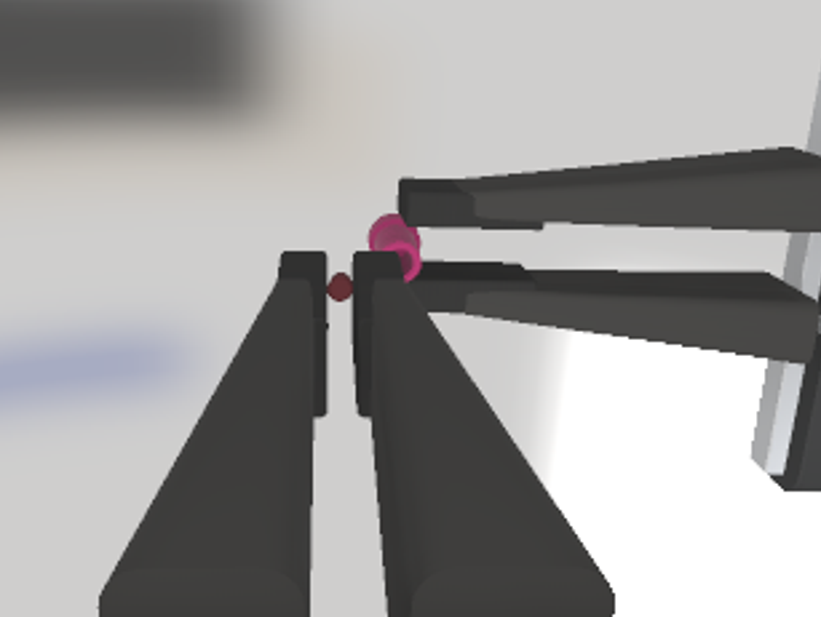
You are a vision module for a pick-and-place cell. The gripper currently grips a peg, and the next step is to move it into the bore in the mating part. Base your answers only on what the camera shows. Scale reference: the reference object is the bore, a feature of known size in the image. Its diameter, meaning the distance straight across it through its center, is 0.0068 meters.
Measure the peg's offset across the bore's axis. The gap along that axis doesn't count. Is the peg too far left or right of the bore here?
left

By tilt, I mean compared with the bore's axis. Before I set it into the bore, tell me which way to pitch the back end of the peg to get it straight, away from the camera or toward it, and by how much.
Away from the camera by 16°
